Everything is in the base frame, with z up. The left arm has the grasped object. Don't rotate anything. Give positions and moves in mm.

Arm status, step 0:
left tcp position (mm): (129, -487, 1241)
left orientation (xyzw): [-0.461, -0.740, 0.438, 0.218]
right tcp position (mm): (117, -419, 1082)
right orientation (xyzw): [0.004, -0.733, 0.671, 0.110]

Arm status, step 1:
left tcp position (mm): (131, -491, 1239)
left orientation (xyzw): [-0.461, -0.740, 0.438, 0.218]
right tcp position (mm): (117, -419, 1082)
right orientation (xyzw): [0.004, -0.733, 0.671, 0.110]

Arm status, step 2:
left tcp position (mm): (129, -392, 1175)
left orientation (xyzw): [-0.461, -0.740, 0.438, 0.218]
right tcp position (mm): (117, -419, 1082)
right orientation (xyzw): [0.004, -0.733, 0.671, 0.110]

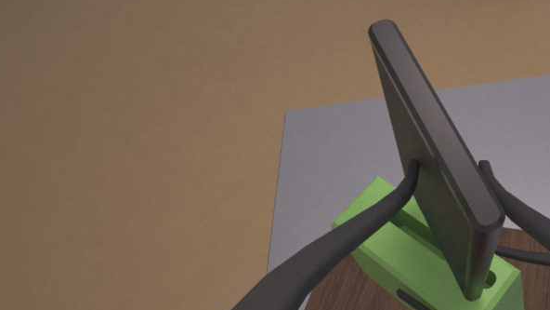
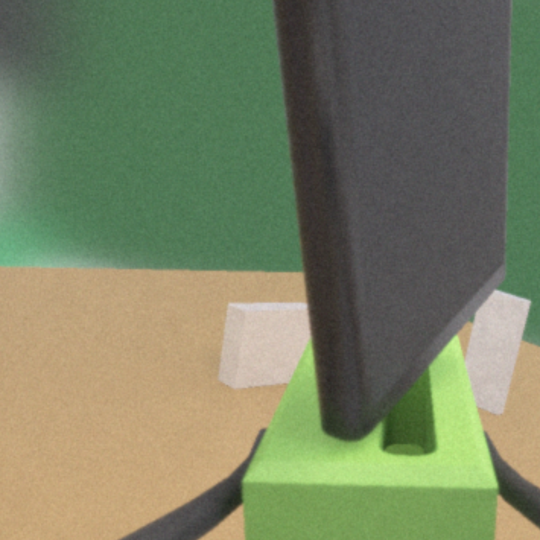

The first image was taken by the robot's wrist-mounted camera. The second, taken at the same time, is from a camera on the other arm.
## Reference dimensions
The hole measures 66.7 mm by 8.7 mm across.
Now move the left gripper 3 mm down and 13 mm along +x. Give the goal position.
(142, -392, 1172)
